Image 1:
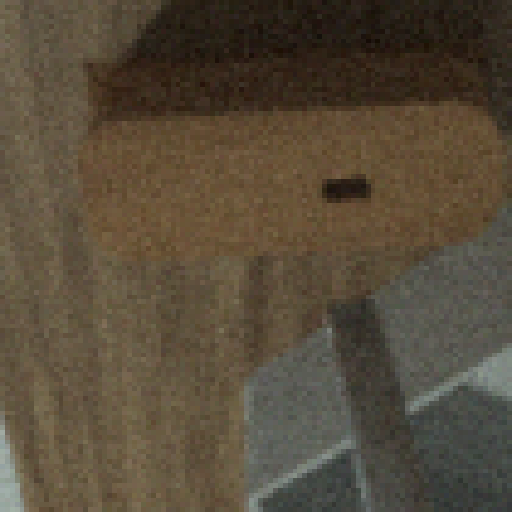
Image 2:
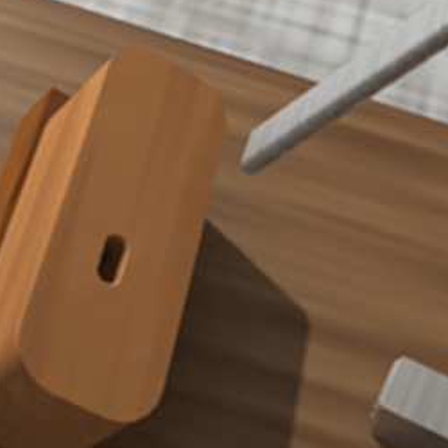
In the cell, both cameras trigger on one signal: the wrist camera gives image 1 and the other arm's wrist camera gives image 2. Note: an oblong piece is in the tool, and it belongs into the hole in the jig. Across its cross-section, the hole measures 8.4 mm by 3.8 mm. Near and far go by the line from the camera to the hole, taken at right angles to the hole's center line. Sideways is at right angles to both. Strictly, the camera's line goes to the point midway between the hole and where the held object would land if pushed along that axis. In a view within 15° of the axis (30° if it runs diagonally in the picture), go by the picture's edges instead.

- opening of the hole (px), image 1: (346, 189)
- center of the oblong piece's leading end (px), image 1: (351, 309)
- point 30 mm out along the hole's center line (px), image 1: (353, 278)
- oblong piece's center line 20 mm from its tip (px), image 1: (371, 392)
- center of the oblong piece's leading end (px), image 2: (253, 152)
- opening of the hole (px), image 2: (113, 259)
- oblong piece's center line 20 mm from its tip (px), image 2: (338, 94)
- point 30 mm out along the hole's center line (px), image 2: (215, 181)
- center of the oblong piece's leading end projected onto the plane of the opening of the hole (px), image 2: (115, 257)
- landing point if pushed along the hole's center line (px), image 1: (342, 187)
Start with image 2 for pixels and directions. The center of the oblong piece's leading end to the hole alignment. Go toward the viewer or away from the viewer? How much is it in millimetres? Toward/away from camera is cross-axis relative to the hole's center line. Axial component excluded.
0.6 mm toward
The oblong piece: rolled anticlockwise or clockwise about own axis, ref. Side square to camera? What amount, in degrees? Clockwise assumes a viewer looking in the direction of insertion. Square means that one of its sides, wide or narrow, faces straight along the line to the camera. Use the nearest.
30.1° anticlockwise
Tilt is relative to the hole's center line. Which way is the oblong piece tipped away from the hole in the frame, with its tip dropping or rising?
rising
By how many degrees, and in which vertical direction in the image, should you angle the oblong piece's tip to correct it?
1.8° down
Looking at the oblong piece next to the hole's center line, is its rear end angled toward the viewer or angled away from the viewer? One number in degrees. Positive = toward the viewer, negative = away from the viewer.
4.7
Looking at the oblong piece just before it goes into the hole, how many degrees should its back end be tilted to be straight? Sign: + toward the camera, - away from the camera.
-4.7°
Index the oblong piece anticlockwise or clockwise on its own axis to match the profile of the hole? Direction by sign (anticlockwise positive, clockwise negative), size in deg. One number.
3.2
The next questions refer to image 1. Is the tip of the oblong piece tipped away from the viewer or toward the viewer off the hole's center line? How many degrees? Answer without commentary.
1.0° toward
